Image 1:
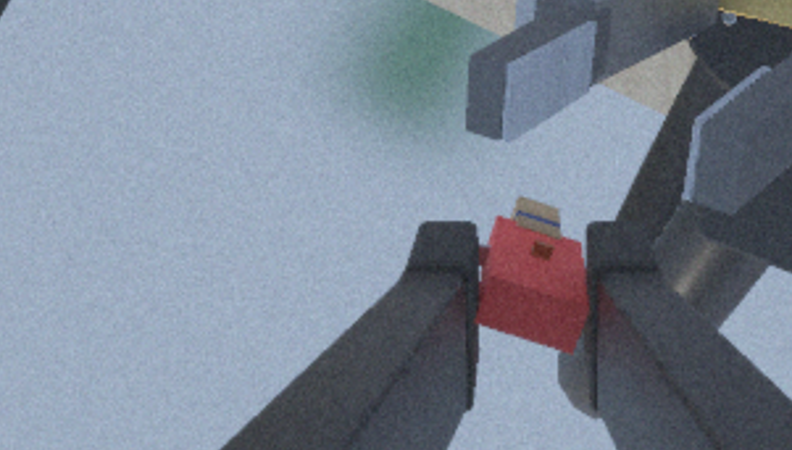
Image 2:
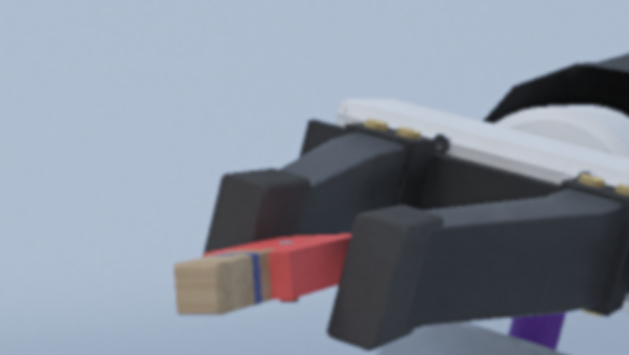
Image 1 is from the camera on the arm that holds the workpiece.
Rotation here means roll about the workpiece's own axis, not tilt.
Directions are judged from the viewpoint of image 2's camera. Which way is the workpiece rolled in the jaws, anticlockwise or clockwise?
Anticlockwise
